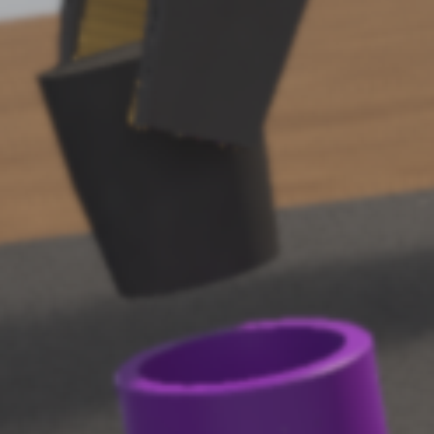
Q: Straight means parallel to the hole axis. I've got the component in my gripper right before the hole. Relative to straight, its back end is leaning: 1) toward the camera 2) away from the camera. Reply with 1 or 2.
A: 2
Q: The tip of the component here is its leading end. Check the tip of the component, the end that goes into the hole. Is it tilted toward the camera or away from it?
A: Toward the camera
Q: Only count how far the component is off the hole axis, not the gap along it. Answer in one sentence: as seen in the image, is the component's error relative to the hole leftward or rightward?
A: Its error is leftward.
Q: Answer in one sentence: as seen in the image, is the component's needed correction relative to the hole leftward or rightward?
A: Its needed correction is rightward.
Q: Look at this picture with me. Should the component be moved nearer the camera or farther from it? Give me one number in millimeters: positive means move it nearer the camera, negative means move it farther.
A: +15.4 mm
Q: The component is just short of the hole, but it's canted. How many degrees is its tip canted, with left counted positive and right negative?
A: -5°
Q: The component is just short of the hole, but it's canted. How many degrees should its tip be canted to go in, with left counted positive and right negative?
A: +5°
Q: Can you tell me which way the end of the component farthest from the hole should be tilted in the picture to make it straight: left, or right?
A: Right
